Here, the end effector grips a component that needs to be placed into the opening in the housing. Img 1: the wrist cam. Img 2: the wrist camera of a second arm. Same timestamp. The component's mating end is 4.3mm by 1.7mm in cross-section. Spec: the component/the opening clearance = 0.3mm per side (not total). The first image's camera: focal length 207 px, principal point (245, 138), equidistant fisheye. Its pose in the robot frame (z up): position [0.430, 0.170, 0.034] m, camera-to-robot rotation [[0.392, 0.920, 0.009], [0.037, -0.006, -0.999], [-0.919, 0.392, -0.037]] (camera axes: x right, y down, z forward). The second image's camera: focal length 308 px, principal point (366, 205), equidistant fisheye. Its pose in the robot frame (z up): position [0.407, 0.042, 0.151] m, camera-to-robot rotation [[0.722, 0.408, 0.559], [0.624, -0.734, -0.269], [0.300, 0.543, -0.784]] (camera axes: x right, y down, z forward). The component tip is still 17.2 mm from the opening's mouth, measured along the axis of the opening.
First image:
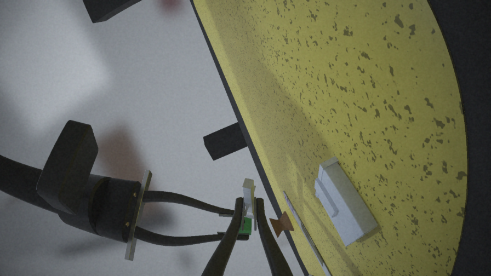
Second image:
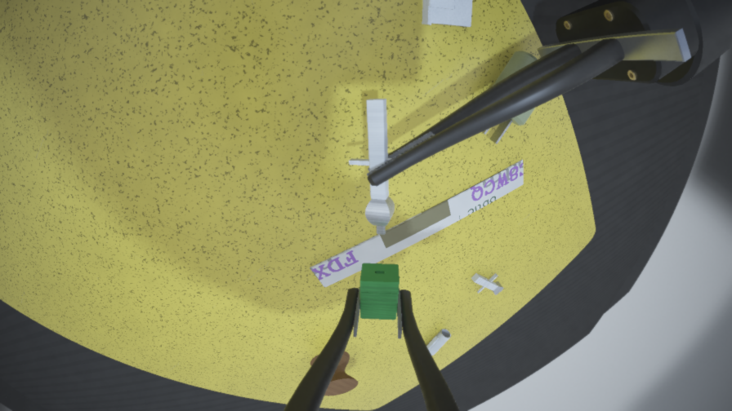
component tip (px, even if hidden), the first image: (250, 216)
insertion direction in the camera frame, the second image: [-0.01, 0.93, 0.38]
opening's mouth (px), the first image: (243, 221)
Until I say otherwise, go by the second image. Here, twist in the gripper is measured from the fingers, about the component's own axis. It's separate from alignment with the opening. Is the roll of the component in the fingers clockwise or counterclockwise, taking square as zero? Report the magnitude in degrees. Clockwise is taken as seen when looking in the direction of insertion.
Unclear from this view: probably between 27° clockwise and 19° counterclockwise. A closer look or another angle would help.
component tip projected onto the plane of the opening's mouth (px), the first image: (250, 221)
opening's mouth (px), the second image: (380, 272)
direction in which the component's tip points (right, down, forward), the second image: [0.05, 0.91, 0.41]
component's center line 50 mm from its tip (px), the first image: (248, 190)
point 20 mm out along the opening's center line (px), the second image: (381, 234)
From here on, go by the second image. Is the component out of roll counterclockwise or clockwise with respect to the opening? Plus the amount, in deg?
Hard to tell from this view: probably between 33° clockwise and 13° counterclockwise. I'd look again from closer, or from another side.
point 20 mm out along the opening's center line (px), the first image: (243, 215)
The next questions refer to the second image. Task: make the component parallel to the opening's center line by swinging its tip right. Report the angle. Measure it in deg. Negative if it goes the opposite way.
-3
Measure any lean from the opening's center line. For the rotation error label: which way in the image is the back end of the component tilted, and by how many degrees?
Left, 3°
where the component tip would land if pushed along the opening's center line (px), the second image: (379, 264)
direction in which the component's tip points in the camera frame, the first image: [0.05, 0.66, 0.75]
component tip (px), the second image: (380, 233)
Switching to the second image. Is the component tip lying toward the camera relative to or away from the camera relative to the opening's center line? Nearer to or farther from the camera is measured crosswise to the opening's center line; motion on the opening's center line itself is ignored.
away
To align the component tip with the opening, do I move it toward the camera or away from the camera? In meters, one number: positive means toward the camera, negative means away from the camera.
0.0066
